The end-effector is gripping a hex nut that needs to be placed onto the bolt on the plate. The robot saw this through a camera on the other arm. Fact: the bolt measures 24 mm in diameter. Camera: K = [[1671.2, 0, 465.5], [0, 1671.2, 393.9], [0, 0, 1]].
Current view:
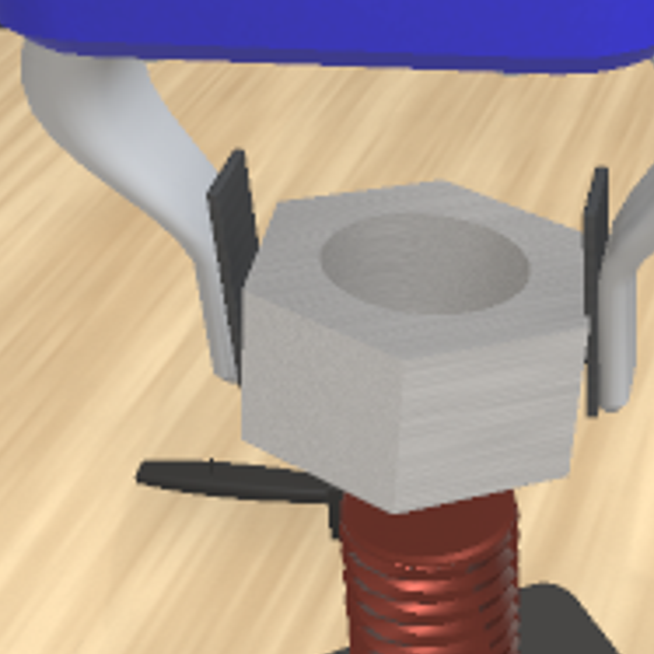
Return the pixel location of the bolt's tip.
x=428, y=501

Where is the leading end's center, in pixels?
x=414, y=408

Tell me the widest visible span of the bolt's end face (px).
167

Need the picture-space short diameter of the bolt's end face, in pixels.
106

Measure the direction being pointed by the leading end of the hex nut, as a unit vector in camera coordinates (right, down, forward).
[-0.08, 0.84, 0.54]

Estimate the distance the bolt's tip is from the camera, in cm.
21.8 cm

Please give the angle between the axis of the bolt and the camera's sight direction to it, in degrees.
50

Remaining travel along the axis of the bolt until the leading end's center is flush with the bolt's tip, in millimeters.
18 mm

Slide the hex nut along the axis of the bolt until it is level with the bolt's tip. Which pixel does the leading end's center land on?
x=419, y=518

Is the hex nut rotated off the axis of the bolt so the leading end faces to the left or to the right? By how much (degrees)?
6 deg left

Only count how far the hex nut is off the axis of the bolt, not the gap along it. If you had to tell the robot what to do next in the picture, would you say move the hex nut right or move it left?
I'd say move it right.

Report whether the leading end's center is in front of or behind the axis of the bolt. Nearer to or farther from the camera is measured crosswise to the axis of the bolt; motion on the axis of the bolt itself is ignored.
in front

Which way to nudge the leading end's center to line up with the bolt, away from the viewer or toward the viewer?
away

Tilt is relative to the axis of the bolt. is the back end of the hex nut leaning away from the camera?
yes

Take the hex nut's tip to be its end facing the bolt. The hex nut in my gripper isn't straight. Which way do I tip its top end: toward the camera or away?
Toward the camera.
